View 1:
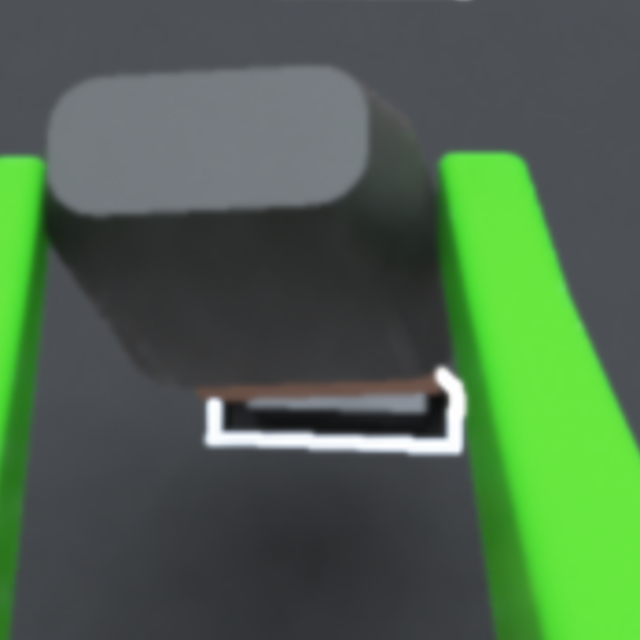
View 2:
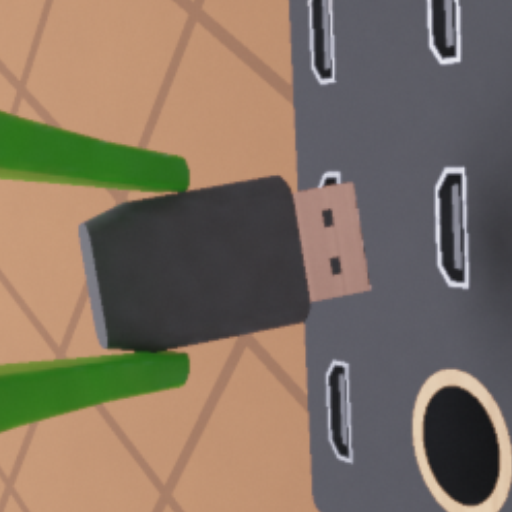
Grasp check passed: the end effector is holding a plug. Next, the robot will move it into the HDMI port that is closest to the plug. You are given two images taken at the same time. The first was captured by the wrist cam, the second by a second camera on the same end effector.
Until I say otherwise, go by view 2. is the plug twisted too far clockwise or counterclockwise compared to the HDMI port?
counterclockwise

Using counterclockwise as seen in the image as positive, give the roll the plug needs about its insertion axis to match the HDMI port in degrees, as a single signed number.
-3

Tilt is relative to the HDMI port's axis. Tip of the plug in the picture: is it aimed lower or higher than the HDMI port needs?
higher

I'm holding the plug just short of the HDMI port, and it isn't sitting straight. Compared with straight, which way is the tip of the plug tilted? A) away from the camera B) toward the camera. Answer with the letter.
B

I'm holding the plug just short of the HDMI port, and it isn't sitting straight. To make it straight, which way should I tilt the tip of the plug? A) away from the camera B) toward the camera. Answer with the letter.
A

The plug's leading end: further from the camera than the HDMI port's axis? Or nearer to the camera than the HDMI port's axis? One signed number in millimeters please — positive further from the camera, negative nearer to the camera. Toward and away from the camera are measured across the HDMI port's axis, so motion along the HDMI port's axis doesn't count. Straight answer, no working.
0.2

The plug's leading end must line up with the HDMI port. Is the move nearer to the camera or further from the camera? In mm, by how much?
Nearer, 0.2 mm

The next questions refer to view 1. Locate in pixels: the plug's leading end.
[321, 362]

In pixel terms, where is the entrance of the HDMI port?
[335, 396]

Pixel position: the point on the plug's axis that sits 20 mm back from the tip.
[261, 246]

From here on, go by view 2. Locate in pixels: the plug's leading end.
[355, 236]

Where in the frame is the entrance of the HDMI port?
[451, 227]

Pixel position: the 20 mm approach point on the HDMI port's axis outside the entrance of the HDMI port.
[322, 239]

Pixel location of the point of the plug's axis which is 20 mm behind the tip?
[209, 263]

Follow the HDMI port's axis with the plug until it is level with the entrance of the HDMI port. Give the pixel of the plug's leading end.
[451, 227]

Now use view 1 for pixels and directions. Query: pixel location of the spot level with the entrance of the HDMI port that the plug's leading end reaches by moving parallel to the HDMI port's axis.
[335, 394]

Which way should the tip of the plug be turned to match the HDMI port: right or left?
Left

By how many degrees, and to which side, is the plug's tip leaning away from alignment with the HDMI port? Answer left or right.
6 degrees, right

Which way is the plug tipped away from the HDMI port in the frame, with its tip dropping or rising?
dropping

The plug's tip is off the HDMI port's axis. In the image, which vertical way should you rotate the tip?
Up
